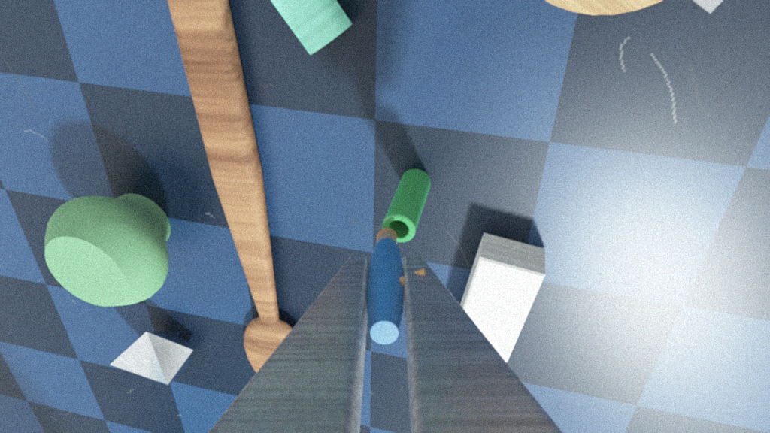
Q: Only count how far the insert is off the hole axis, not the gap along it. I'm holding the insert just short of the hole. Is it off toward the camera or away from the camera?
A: It's off away from the camera.
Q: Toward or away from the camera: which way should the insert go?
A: Toward the camera
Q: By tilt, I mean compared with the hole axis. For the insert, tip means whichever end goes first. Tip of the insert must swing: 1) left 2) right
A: 2
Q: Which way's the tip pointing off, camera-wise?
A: Away from the camera.
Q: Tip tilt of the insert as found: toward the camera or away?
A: As found, the tip is tilted 13.4° away from the camera.
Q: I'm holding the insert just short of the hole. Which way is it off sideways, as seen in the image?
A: Left.
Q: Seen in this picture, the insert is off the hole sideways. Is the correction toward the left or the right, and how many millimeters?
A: Toward the right, 2 mm
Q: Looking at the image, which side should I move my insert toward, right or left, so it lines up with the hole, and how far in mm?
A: Right, 2 mm
